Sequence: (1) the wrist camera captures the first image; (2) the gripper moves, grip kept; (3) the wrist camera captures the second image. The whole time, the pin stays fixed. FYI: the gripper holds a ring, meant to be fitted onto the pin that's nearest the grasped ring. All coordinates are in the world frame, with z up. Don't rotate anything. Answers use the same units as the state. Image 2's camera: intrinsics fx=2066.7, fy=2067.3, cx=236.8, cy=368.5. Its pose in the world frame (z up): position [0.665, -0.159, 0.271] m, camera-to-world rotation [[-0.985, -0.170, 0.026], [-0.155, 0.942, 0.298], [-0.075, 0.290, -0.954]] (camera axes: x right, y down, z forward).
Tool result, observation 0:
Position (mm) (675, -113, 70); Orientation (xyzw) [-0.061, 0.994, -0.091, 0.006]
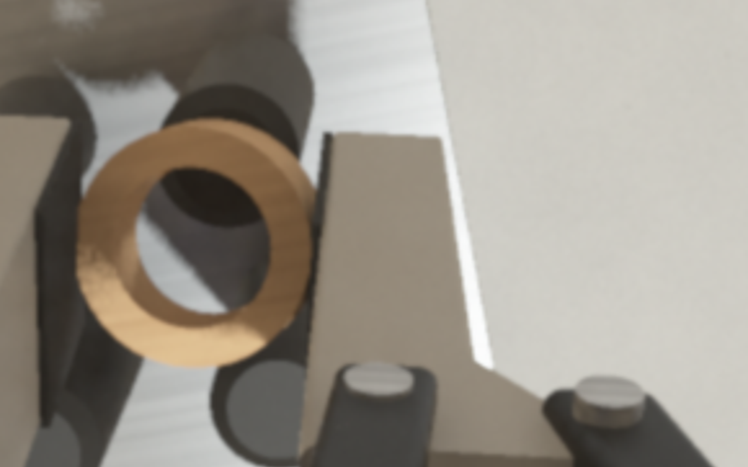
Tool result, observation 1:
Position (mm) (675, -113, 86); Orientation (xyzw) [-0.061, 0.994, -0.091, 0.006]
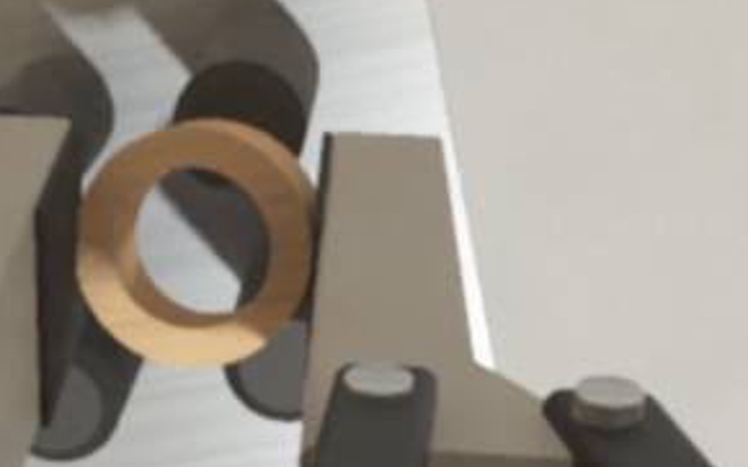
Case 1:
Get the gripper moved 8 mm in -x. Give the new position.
(667, -113, 86)
